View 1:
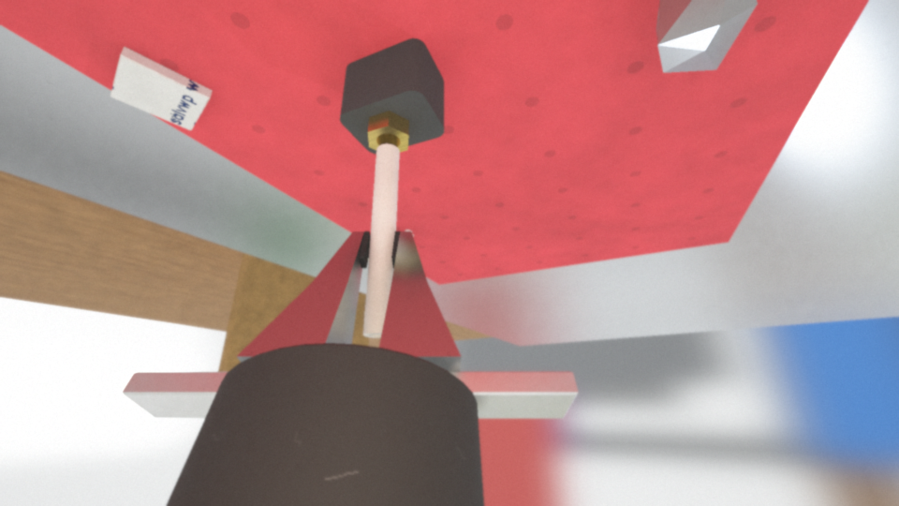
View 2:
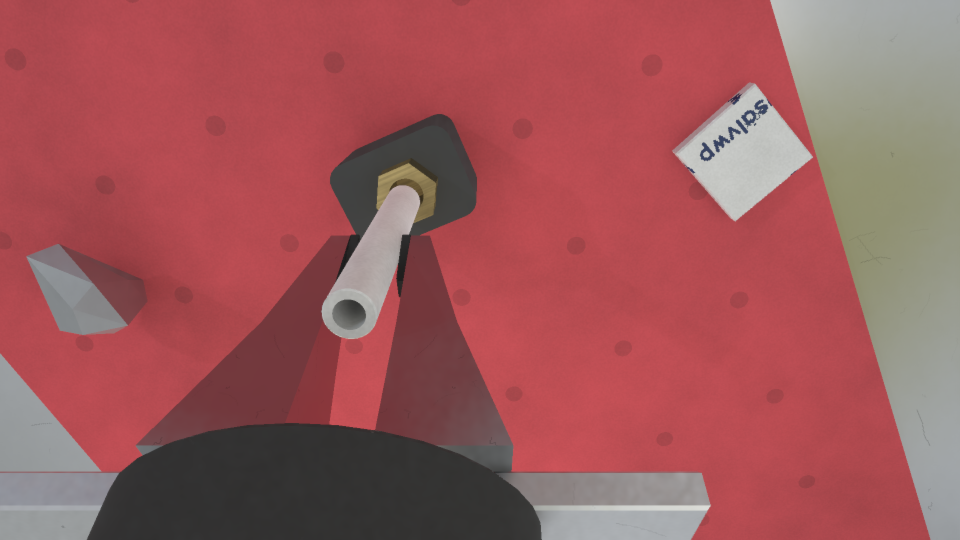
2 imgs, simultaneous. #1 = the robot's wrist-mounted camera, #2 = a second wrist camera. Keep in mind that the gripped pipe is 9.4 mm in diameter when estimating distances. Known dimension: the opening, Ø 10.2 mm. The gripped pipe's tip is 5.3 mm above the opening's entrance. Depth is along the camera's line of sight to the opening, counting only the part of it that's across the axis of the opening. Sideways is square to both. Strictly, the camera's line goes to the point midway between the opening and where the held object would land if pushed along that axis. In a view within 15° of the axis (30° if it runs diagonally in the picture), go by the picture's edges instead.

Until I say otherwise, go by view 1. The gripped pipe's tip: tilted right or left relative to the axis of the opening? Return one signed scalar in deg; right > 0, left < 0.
0
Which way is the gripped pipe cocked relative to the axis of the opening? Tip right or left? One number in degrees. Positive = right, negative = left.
0
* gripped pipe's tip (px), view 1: (388, 151)
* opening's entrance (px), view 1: (388, 141)
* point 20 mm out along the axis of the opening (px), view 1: (385, 181)
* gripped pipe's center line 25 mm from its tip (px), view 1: (385, 203)
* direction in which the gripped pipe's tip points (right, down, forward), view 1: [-0.01, -0.93, 0.38]
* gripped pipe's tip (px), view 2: (403, 201)
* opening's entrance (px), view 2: (406, 195)
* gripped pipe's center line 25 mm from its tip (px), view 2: (391, 227)
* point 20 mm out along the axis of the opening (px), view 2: (397, 214)
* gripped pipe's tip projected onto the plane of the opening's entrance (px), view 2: (405, 196)
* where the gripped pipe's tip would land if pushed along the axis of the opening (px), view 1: (388, 140)
